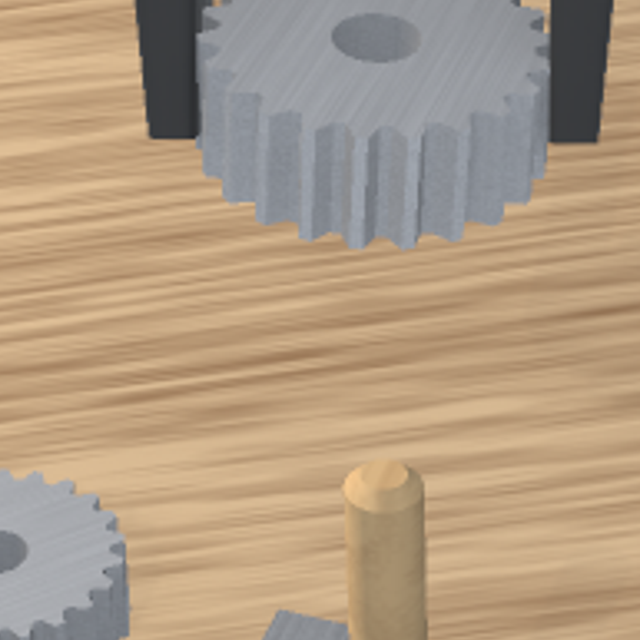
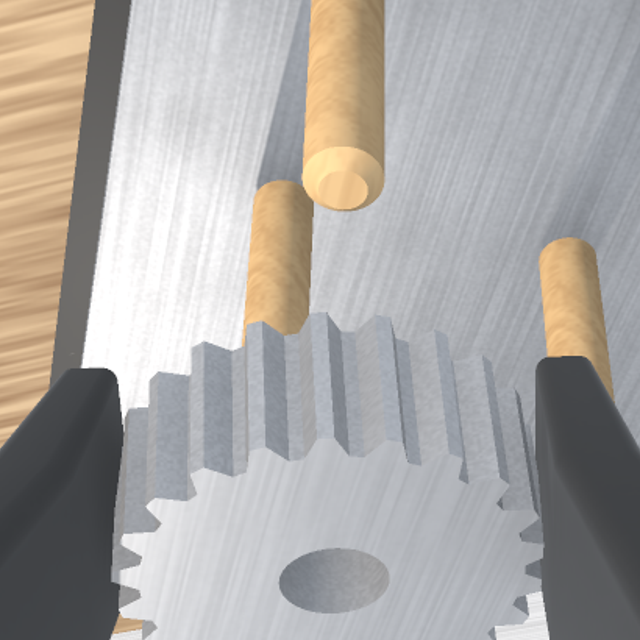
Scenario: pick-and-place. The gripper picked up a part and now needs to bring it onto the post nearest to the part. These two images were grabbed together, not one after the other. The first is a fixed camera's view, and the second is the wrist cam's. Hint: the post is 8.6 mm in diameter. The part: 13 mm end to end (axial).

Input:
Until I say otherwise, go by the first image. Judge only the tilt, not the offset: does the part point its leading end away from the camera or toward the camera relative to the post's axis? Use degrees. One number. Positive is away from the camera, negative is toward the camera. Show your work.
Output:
If it were straight, the part would be seen about 57° from end-on
It's seen about 56° from end-on
Its tail end leans 57 - 56 = 1° toward the camera, so its leading end points away from the camera
Answer: +1

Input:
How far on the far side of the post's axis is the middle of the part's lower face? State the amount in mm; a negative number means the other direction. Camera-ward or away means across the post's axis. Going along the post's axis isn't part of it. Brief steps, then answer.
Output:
The first image: leading end at (371, 145), post at (383, 474)
The second image: leading end at (327, 460), post at (343, 190)
Let g be the gap along the axis, d the offset away from the first image's camera, and s the offset to the right in the first image
s ≈ -0.3 mm
In the first image it looks 33.0 mm out along the axis: 0.78 g + 0.63 d = 33.0
In the second image it looks 23.0 mm out along the axis: 0.63 g - 0.77 d - 0.12 s = 23.0
Solving: g = 40.0 mm, d = 2.9 mm
Answer: +2.9

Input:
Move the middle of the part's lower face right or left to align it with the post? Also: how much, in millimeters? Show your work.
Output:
Leading end at (371, 145), post at (383, 474)
Gap along the axis ≈ 40.0 mm
Pushed straight on, it lands at (380, 456)
Its miss has a component of 2.9 px left
Scale that way ≈ 9.32 px/mm
Offset = 2.9 / 9.32 = 0.3 mm
Answer: Right, 0.3 mm

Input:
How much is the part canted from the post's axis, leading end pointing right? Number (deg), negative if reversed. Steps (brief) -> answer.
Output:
Leading end at (371, 145)
10 mm back along its center line: (375, 63)
If it were straight, that would be at (368, 62)
The difference has a component of 6.5 px right
At about 10.01 px/mm, that's 6.5 / 10.01 = 0.6 mm
Its tail end leans asin(0.6 / 10) = 3° that way, so its leading end points left
Answer: -3
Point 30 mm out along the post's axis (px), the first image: (377, 243)
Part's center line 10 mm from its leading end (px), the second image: (332, 551)
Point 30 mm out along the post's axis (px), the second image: (337, 399)
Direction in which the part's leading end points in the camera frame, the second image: [-0.10, -0.78, 0.62]
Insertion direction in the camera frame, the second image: [-0.03, -0.77, 0.64]
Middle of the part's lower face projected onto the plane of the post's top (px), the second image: (336, 167)

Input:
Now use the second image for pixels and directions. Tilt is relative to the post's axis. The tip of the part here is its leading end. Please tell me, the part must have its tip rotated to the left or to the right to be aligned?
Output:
To the right.
